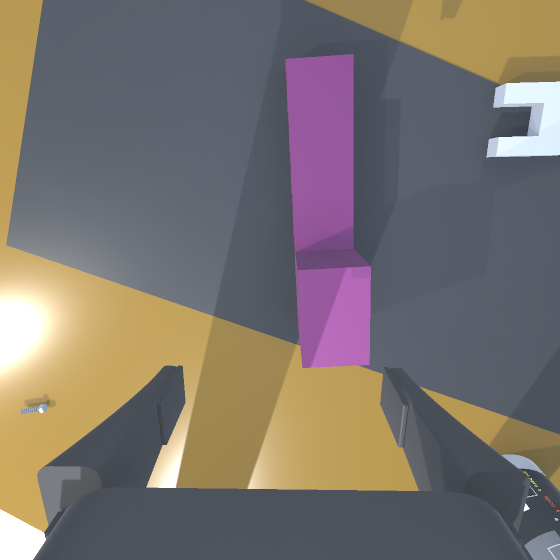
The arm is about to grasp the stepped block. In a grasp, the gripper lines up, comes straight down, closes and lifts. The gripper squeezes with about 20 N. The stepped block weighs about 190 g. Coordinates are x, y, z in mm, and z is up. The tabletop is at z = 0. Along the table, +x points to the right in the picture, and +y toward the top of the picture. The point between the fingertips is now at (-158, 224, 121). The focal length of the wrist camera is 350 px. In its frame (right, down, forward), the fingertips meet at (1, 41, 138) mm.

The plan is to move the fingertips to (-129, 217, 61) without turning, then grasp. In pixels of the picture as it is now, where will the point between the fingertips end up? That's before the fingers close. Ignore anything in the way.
(333, 335)

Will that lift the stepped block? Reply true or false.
true

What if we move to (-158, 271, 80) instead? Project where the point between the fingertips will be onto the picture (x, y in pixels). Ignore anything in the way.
(283, 247)

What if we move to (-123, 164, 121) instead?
(360, 505)

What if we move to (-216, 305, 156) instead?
(36, 168)

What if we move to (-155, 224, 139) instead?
(291, 415)
